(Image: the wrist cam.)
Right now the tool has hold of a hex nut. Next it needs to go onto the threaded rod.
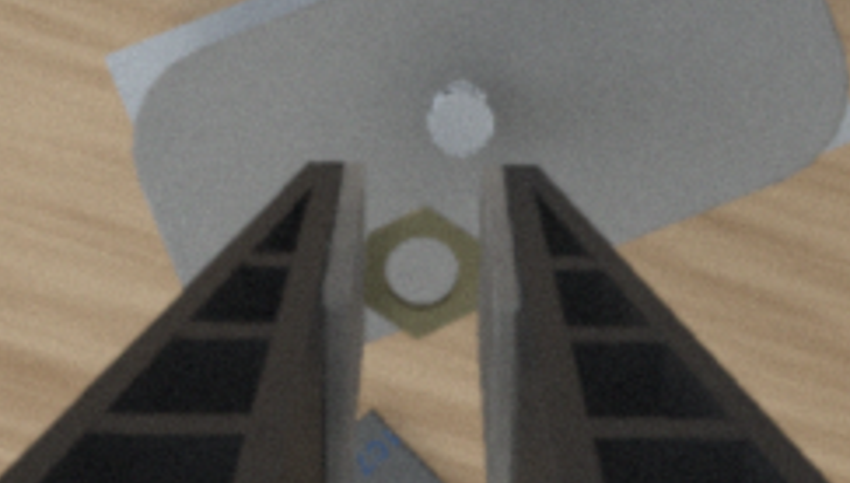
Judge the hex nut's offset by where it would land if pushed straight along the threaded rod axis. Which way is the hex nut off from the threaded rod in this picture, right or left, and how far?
Left, 3 mm

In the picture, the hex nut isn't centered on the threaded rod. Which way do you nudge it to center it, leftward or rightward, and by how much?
Rightward, 3 mm

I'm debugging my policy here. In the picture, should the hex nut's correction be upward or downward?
Upward
